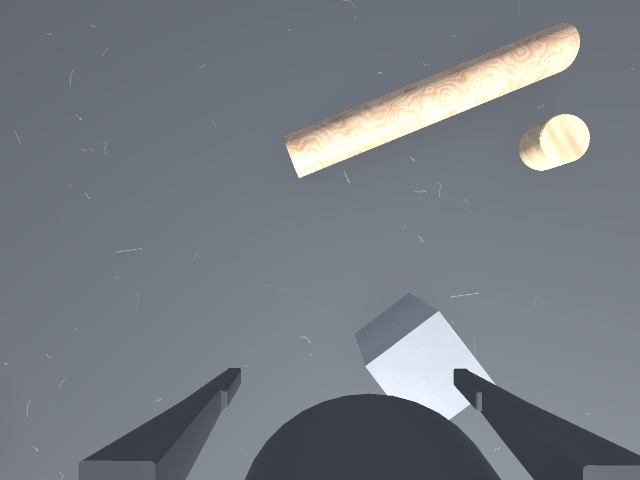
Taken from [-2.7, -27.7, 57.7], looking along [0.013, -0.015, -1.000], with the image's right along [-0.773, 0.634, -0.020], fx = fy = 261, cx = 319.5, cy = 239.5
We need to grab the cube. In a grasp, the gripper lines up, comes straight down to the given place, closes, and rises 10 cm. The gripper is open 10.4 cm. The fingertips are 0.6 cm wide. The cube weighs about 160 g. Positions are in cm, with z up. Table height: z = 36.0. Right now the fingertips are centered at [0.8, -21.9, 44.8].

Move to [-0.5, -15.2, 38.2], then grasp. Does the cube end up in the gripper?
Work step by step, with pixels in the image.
Open fingertips: [340, 390] and [481, 390]
Their height above the table: 2.2 cm
Way in: clear.
The fingers overlap it by 3.4 cm from their tips.
They meet a corner or a slope.
That's too steep for friction to hold.
Answer: No

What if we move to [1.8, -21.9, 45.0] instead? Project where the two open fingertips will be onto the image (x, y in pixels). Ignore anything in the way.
[223, 391] and [438, 392]

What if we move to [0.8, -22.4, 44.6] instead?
[236, 365] and [443, 366]

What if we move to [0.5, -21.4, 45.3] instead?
[248, 387] and [469, 388]
